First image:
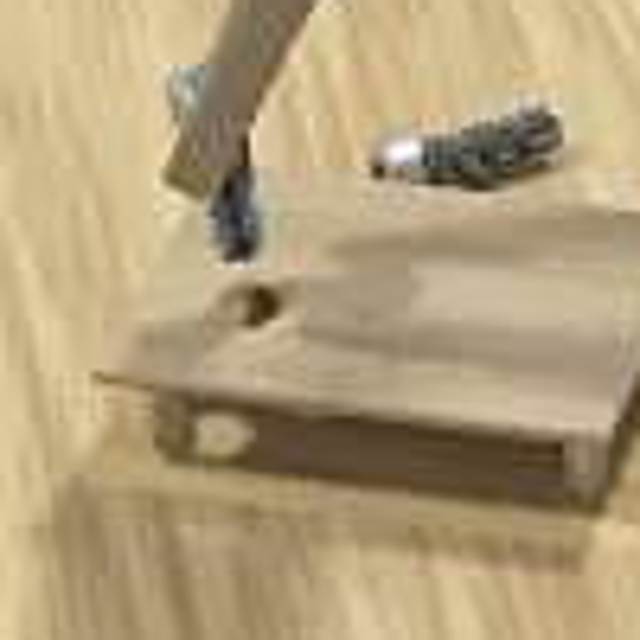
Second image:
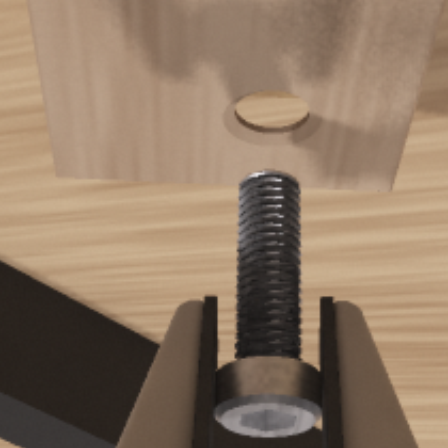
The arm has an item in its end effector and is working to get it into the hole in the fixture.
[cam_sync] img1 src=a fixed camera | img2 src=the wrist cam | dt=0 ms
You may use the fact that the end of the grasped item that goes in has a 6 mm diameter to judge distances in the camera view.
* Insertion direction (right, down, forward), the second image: [0.01, -0.87, 0.49]
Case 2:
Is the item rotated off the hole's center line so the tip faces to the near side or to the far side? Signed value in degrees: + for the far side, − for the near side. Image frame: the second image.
0
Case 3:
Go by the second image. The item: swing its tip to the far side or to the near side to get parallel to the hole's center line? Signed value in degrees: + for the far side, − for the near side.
0
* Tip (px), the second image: [269, 185]
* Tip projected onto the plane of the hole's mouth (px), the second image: [270, 120]
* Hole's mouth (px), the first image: [250, 300]
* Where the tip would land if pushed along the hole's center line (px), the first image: [249, 299]
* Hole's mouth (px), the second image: [272, 119]
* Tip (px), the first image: [240, 247]
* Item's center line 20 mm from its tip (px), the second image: [268, 382]
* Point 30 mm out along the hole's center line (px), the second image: [268, 410]
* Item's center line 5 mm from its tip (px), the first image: [233, 211]
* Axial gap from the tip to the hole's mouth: 7.4 mm
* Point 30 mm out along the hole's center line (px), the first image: [211, 83]
